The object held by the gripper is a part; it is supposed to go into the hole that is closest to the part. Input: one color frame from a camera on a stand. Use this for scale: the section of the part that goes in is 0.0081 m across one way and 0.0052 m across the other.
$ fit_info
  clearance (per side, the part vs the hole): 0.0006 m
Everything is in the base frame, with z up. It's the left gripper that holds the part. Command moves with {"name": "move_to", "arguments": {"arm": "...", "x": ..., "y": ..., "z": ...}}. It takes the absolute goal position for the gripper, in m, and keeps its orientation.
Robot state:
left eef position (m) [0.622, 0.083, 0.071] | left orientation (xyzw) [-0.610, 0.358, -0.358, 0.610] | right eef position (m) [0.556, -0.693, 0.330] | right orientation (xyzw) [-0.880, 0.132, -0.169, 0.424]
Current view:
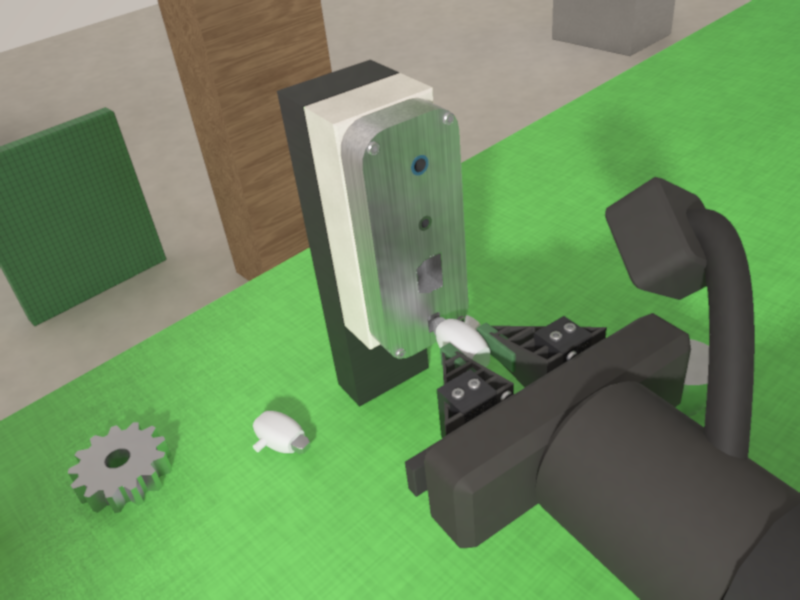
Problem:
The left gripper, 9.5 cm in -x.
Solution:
{"name": "move_to", "arguments": {"arm": "left", "x": 0.527, "y": 0.083, "z": 0.071}}
